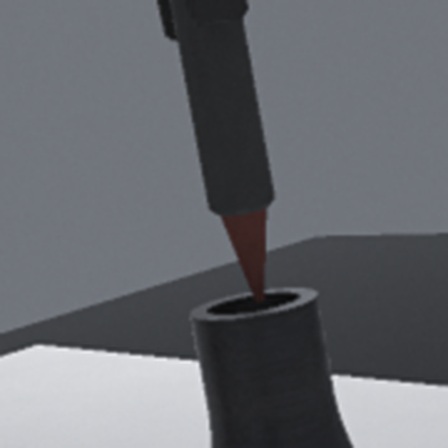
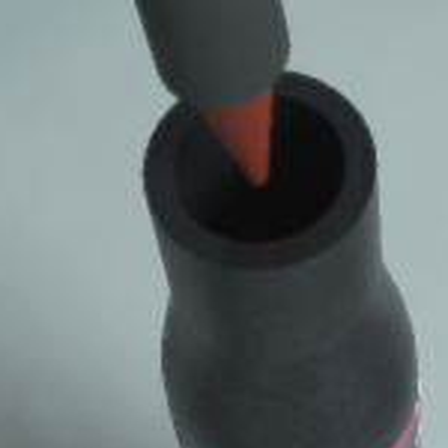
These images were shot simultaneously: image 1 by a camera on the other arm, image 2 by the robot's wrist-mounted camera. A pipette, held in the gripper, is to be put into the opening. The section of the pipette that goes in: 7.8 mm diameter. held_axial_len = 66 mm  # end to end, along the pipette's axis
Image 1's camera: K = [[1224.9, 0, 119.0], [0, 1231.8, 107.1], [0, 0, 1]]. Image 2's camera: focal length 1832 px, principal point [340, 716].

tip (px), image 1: [259, 300]
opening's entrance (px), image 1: [253, 303]
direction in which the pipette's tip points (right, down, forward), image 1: [0.19, 0.98, 0.10]
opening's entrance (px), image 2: [259, 167]
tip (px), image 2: [257, 177]
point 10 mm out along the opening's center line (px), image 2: [248, 95]
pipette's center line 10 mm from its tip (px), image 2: [236, 102]
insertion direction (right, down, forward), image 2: [0.05, 0.31, 0.95]
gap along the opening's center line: 0 mm
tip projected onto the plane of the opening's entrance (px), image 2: [257, 178]
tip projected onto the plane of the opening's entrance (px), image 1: [259, 301]

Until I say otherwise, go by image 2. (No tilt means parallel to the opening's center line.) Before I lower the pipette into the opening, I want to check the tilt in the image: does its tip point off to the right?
Yes

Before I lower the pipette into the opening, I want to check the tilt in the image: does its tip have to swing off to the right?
No

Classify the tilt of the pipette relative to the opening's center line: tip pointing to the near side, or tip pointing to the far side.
near side

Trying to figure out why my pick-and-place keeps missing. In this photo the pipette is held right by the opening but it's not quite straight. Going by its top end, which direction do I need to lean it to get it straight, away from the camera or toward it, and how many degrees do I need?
Toward the camera, 3°

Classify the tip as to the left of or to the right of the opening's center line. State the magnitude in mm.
0 mm
